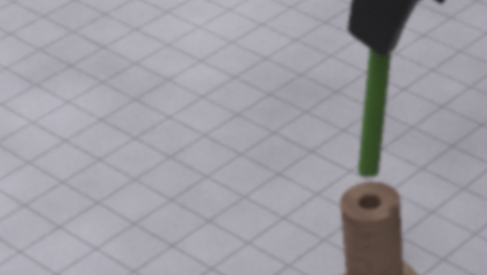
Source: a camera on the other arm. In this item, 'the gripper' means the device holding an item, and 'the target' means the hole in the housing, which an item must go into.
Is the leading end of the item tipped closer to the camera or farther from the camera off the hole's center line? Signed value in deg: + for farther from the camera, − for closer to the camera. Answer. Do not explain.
-11
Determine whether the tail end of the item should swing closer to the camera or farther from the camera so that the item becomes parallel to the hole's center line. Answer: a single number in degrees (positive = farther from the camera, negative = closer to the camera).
-11
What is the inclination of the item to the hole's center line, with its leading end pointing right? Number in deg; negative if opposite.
-8
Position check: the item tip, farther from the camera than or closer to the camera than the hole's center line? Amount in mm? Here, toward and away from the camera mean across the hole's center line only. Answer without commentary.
0.0 mm
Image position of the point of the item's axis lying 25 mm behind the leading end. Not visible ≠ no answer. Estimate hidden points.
(378, 65)
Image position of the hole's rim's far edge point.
(369, 193)
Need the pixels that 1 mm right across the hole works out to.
4.6
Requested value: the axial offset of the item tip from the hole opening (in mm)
8.0 mm
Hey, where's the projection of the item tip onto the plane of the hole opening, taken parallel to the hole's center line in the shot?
(370, 201)
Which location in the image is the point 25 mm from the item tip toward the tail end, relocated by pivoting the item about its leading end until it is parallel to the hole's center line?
(362, 77)
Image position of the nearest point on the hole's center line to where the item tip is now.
(368, 172)
